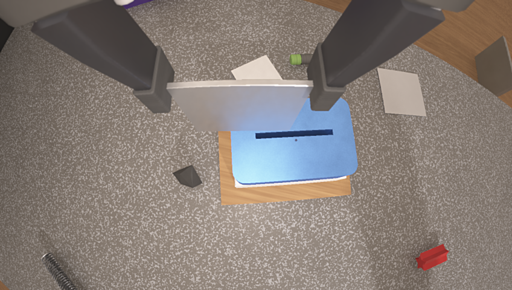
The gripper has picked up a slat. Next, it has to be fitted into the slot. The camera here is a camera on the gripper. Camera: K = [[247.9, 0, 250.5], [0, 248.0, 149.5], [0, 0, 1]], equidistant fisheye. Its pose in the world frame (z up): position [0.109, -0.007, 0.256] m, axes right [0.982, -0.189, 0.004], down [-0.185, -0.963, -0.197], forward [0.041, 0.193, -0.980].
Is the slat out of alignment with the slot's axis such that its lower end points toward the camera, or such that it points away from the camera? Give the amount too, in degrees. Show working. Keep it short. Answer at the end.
Lower end at [243, 128]
50 mm back along its center line: [240, 100]
If it were straight, that would be at [240, 100]
The difference has a component of 0.0 px toward the camera
At about 1.92 px/mm, that's 0.0 / 1.92 = 0.0 mm
Its rear end leans asin(0.0 / 50) = 0° that way
=> 0 degrees

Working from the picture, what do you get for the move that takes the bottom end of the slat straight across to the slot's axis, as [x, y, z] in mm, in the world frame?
[41.3, -3.1, 0.0]

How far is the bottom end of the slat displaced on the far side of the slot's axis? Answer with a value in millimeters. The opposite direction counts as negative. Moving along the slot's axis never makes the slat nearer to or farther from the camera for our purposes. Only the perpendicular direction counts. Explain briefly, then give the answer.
Lower end at [243, 128], slot at [295, 133]
Gap along the axis ≈ 29.7 mm
Pushed straight in, it lands at [244, 139]
Its miss has a component of 20.8 px toward the camera
Scale that way ≈ 1.21 px/mm
Offset = 20.8 / 1.21 = 17.2 mm
=> -17.2

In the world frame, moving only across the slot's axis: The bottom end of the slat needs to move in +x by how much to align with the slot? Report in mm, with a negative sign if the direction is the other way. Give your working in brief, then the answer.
Move right ≈ 37.7 mm, along [0.88, -0.48, 0.00]
Move away from the camera ≈ 17.2 mm, along [0.48, 0.88, 0.00]
x: 37.7 × 0.88 + 17.2 × 0.48 = 41.4 mm
=> 41.4

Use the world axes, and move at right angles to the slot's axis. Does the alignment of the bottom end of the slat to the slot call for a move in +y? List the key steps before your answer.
Move right ≈ 37.7 mm, along [0.88, -0.48, 0.00]
Move away from the camera ≈ 17.2 mm, along [0.48, 0.88, 0.00]
y: 37.7 × -0.48 + 17.2 × 0.88 = -3.0 mm
=> No

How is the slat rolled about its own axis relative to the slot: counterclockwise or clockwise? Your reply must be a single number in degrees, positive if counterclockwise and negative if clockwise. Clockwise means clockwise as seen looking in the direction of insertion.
-3

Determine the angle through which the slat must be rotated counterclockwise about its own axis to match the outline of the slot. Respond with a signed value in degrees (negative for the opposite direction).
3

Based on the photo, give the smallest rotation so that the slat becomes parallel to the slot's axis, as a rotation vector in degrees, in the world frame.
[0, 0, 0]

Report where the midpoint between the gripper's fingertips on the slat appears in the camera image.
[240, 88]

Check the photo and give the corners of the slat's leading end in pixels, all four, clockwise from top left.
[198, 127], [289, 126], [289, 130], [197, 131]

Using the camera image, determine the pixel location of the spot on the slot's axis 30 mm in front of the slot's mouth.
[302, 122]

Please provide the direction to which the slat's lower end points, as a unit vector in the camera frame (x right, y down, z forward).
[0.00, 0.20, 0.98]
